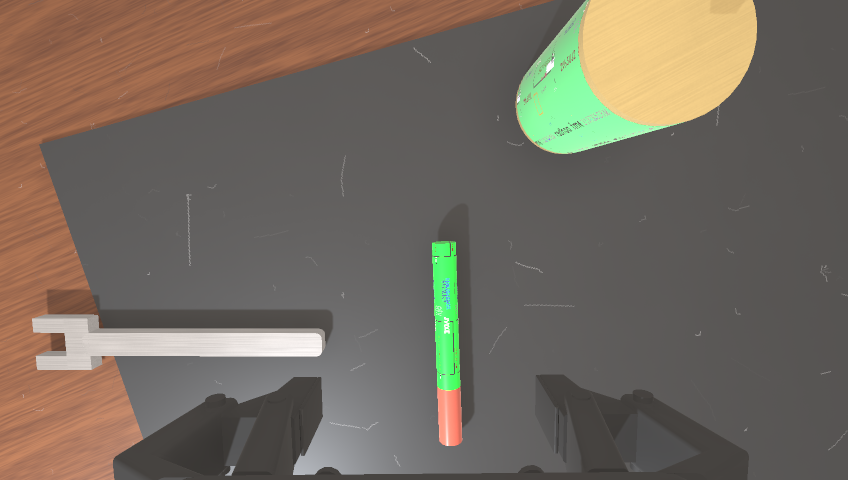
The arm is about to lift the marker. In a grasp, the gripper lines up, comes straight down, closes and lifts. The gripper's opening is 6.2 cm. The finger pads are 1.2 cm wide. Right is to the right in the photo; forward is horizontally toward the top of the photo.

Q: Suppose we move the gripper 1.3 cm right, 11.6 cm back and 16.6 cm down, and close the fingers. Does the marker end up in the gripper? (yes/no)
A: yes
